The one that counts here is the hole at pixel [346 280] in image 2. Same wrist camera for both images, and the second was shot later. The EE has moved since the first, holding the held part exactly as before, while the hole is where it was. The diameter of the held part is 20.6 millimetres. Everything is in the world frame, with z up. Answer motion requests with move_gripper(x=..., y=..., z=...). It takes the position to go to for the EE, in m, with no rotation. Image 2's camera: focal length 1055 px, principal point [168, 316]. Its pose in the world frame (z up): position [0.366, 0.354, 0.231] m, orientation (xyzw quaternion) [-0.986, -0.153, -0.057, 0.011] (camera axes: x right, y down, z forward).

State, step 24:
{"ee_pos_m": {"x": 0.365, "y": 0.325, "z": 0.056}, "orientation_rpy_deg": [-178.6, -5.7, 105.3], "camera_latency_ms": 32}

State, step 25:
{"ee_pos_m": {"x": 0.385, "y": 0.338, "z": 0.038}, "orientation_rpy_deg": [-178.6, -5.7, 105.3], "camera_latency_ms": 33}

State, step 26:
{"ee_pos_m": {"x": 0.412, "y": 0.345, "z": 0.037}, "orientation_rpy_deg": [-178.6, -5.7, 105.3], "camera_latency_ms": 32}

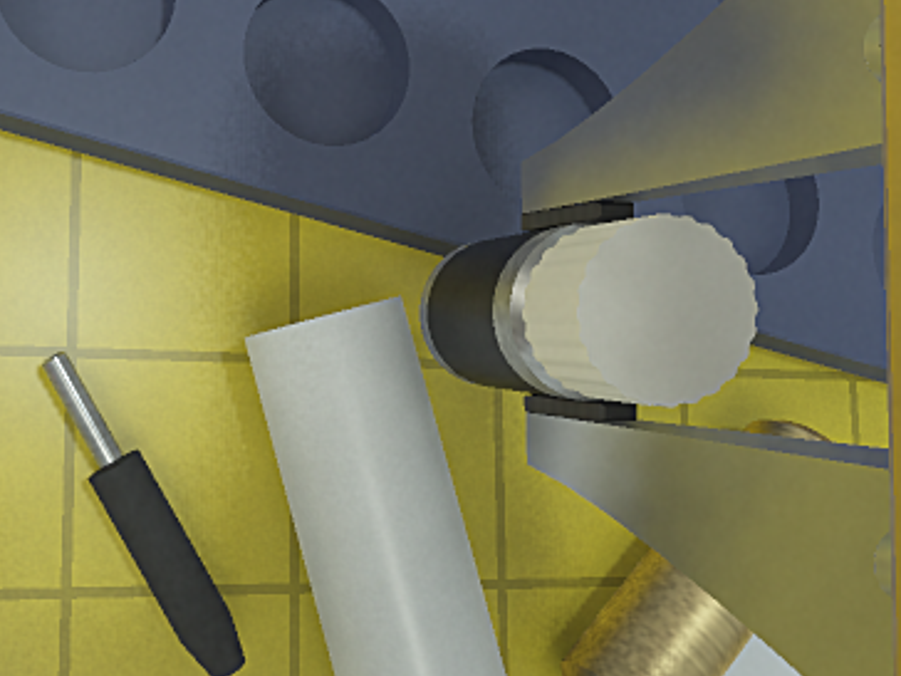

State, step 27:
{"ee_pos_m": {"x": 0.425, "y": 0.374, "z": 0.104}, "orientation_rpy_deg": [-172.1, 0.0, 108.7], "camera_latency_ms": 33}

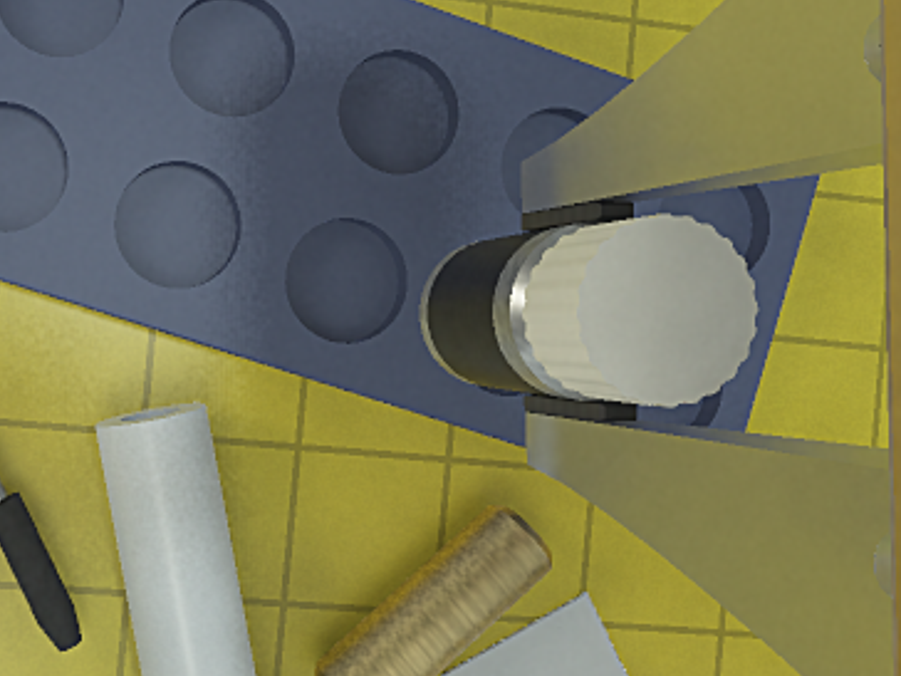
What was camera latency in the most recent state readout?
33 ms
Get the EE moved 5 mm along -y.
move_gripper(x=0.425, y=0.369, z=0.104)
